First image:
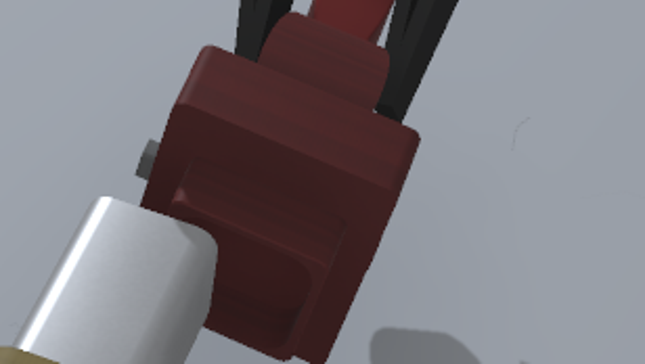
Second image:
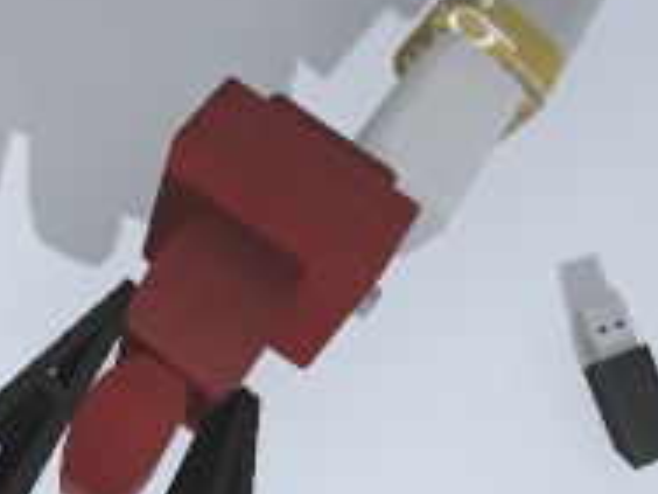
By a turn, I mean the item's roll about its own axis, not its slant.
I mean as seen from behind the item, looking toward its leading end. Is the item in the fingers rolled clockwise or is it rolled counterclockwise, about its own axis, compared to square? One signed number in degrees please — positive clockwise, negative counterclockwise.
-18
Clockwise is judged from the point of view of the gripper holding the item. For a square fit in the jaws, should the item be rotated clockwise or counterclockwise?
Clockwise
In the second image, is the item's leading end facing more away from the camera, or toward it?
Away
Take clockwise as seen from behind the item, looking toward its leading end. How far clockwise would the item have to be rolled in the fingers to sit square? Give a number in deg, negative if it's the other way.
+18
